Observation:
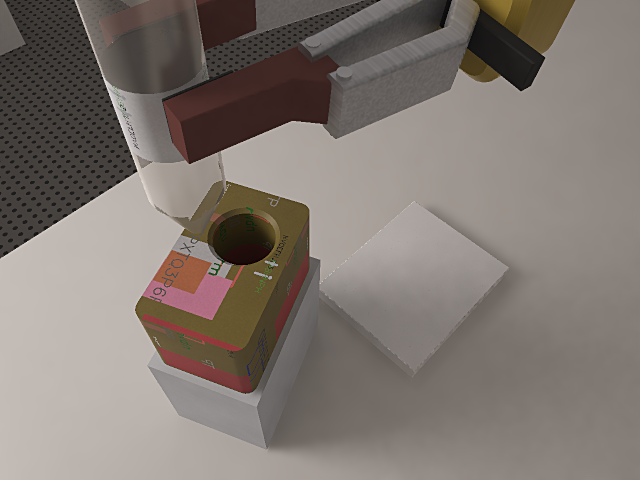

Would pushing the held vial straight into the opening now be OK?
Not yet. Move the held vial 18.6 mm to the right and 7.9 mm away from the viewer. Then slide it straight in.
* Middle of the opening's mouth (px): (243, 235)
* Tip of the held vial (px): (197, 226)
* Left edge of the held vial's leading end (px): (188, 228)
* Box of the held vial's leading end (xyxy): [188, 219, 206, 233]
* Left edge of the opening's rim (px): (212, 242)
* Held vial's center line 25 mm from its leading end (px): (186, 187)
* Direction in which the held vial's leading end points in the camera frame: [-0.04, 0.56, 0.83]
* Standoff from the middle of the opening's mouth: 24.1 mm
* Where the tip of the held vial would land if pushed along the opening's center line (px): (206, 258)
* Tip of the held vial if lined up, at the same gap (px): (238, 202)
